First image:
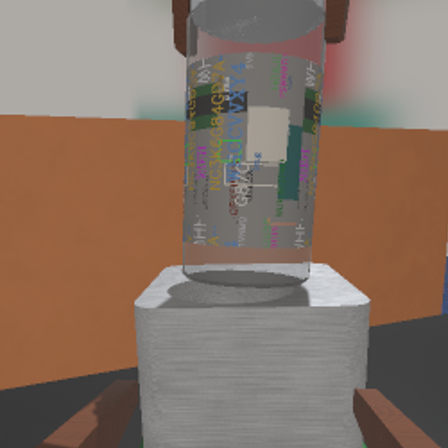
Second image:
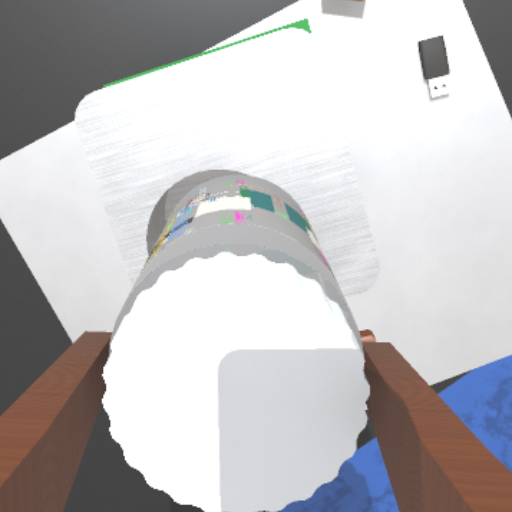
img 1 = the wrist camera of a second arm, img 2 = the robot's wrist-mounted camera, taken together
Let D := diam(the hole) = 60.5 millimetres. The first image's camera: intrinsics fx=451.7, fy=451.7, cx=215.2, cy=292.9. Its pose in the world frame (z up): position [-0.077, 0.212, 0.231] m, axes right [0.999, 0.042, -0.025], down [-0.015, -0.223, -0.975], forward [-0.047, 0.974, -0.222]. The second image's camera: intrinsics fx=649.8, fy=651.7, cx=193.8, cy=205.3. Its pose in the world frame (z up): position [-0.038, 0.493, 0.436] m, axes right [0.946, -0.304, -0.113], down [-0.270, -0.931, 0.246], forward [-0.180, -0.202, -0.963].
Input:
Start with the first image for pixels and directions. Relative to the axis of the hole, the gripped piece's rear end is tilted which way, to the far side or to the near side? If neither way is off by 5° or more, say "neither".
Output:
neither
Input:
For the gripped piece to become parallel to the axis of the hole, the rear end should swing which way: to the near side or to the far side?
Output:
near side
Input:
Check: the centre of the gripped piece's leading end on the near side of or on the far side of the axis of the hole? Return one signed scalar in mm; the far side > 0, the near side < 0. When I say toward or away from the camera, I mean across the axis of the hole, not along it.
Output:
-2.3
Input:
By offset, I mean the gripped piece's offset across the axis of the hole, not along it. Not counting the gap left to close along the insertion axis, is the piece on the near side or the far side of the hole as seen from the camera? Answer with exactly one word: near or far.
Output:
near
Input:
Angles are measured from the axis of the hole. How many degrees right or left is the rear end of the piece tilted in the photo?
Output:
3.3° right.
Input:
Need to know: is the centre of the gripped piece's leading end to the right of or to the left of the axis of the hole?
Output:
right
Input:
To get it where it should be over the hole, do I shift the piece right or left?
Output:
left
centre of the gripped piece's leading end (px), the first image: (244, 278)
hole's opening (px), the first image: (230, 288)
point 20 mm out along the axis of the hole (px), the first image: (229, 246)
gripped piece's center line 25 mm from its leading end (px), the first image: (247, 224)
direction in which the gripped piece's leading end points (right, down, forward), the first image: [-0.03, 0.98, 0.18]
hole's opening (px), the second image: (220, 242)
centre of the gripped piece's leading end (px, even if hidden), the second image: (237, 248)
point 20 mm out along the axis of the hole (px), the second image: (216, 259)
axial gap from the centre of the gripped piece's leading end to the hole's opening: 5.4 mm
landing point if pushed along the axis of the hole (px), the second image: (238, 243)
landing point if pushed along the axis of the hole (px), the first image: (245, 289)
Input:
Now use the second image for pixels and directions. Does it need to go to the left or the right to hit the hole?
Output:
left
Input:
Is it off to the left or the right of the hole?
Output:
right
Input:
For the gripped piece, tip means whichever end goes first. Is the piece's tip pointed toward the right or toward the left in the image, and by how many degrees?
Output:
Toward the left, 1.8°
